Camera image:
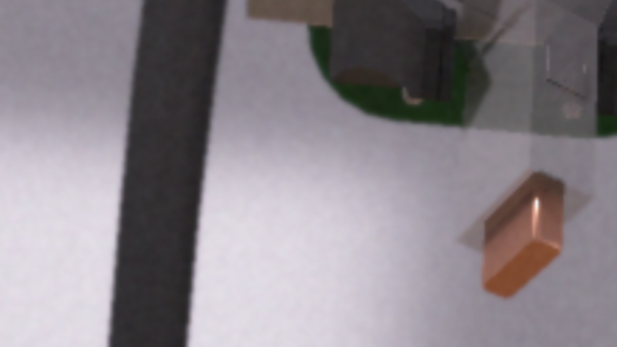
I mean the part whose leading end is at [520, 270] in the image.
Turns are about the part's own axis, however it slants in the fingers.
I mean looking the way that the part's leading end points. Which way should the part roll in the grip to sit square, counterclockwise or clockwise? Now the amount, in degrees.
Clockwise, 27 degrees
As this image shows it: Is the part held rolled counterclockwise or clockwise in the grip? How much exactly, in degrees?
Clockwise, 27 degrees
